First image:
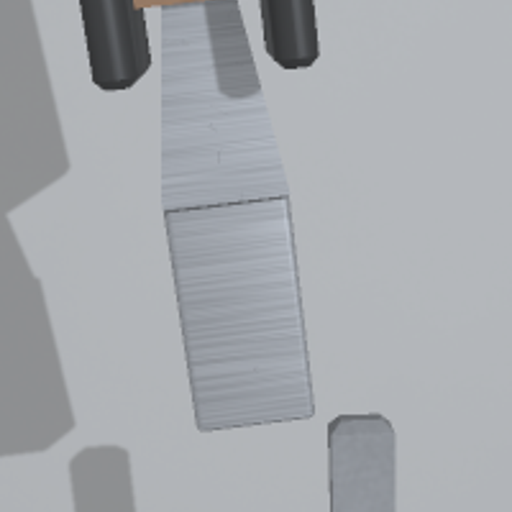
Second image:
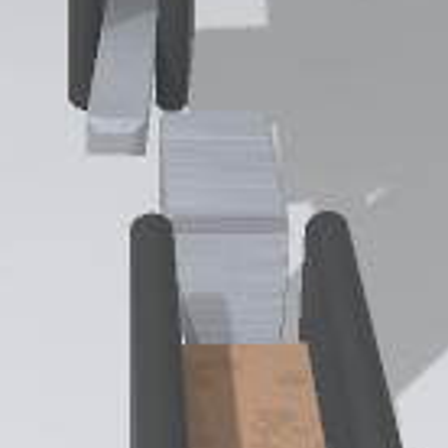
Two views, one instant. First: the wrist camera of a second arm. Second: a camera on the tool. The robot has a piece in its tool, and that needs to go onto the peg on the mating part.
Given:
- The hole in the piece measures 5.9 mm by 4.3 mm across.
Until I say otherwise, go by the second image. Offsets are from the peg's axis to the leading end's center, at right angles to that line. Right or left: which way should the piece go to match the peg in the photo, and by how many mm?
Left, 9.3 mm
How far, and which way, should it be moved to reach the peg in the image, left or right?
9.3 mm left
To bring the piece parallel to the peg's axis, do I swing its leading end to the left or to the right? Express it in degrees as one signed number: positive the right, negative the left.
5
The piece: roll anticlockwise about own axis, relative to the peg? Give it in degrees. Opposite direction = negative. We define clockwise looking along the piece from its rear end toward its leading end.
0
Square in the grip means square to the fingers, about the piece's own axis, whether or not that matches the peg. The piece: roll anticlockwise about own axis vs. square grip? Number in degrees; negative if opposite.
0
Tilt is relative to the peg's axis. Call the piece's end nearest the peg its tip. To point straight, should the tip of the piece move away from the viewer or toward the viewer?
toward
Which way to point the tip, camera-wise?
Toward the camera.
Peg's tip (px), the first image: [360, 417]
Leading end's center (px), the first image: [255, 411]
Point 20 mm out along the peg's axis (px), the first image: [355, 186]
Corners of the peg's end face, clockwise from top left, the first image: [339, 415], [379, 413], [382, 419], [341, 420]
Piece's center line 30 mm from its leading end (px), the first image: [206, 54]
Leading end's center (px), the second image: [213, 151]
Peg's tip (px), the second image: [115, 142]
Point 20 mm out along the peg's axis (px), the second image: [97, 267]
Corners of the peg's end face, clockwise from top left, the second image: [96, 132], [134, 133], [134, 151], [96, 150]
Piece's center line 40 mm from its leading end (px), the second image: [246, 419]
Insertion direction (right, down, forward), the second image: [0.02, -0.52, 0.85]
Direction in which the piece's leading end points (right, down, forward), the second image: [-0.06, -0.48, 0.88]
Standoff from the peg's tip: 0.9 mm
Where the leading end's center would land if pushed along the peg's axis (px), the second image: [213, 146]
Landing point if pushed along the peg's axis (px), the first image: [255, 421]
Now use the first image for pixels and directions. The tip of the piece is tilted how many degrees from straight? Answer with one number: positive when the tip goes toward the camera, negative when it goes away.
-3°
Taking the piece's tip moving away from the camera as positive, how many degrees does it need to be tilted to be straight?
-3°
